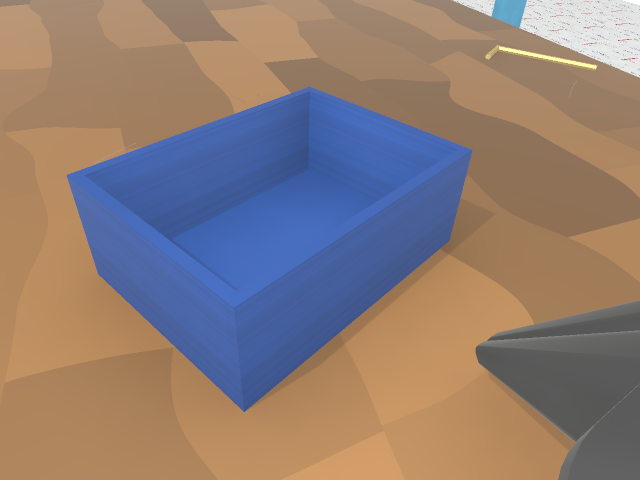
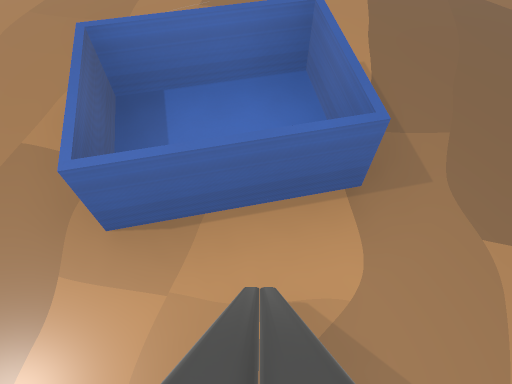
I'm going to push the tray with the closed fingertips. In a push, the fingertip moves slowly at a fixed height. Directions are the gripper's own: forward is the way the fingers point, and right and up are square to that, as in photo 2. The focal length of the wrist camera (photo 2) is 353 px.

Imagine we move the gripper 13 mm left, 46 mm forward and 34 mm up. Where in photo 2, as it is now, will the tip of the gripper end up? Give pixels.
(231, 159)

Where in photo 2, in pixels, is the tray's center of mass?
(221, 113)

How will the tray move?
It slides along with almost no turn.

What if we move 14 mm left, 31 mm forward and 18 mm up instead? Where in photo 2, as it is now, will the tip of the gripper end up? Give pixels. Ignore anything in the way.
(225, 208)

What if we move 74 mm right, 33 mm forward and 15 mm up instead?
(440, 216)
